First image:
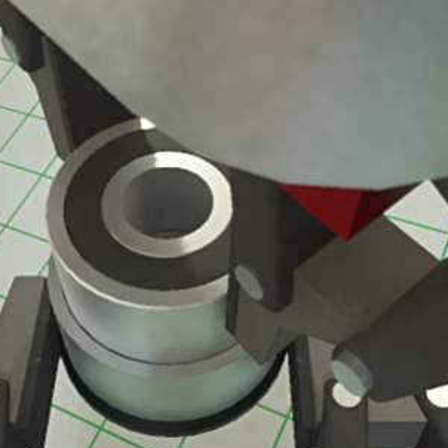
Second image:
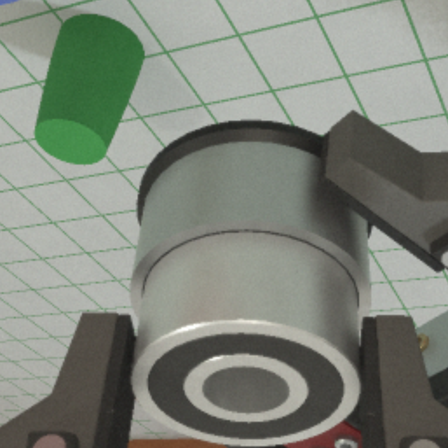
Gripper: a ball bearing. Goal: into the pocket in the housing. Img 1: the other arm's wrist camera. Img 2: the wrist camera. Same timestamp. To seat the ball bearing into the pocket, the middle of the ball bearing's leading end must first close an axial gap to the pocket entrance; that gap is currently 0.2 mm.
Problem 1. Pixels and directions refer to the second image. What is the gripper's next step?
It's lined up and straight, so guide it straight in.
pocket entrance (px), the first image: (171, 263)
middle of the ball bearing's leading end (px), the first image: (171, 262)
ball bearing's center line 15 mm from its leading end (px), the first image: (168, 210)
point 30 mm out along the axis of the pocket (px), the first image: (164, 146)
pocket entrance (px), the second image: (250, 303)
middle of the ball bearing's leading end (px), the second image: (250, 304)
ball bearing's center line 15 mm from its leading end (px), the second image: (246, 377)
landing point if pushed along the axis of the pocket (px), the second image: (250, 303)
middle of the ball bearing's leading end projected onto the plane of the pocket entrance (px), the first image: (171, 263)
